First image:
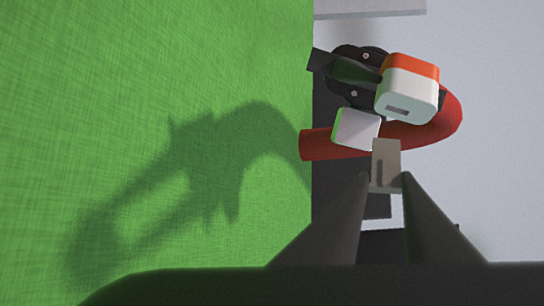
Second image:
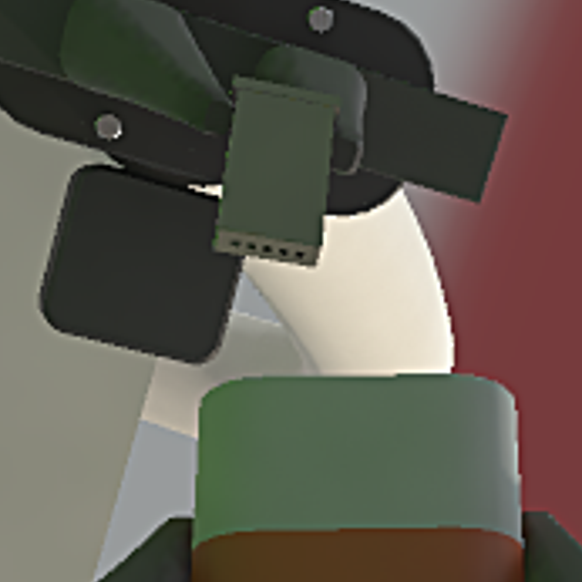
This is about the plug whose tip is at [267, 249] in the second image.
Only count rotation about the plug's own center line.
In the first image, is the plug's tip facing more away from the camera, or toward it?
Away
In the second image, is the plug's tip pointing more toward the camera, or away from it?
Toward
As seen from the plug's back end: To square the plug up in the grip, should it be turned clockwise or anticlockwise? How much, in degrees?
Anticlockwise, 8°
